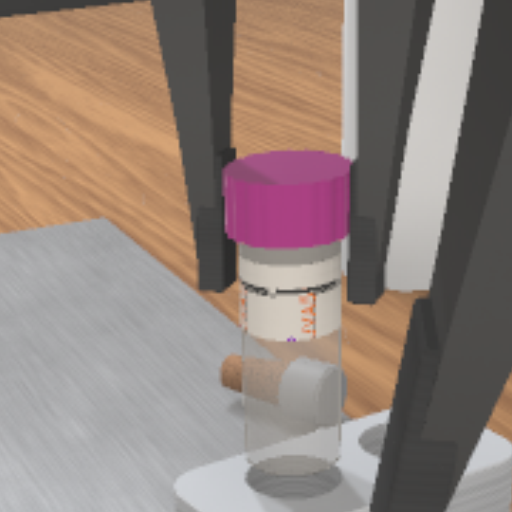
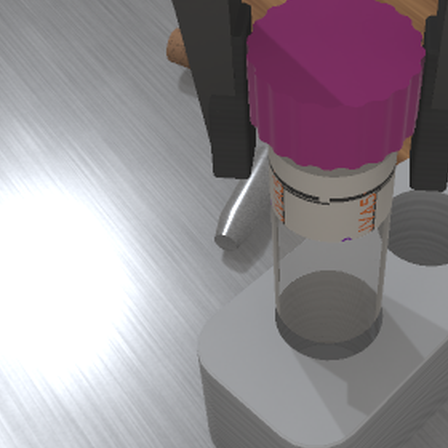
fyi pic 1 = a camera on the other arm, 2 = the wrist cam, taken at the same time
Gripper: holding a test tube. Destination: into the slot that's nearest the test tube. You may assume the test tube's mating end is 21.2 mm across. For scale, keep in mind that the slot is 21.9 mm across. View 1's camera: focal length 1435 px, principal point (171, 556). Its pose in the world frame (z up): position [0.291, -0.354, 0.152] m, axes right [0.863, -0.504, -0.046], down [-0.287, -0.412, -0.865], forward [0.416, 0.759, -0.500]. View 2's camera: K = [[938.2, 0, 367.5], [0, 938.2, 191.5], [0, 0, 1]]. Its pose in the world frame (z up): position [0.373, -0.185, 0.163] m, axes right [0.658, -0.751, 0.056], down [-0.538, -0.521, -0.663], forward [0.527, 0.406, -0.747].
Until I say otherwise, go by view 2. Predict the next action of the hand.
It's lined up and straight, so push it straight in.
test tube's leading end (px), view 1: (293, 457)
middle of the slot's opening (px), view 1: (293, 476)
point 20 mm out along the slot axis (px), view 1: (293, 394)
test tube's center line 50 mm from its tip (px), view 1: (289, 239)
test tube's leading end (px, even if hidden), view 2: (328, 300)
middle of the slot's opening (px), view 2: (329, 313)
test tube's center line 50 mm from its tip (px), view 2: (333, 119)
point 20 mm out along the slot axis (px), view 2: (331, 253)
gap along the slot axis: 4.7 mm
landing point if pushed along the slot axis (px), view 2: (328, 313)
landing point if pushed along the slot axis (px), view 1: (293, 476)
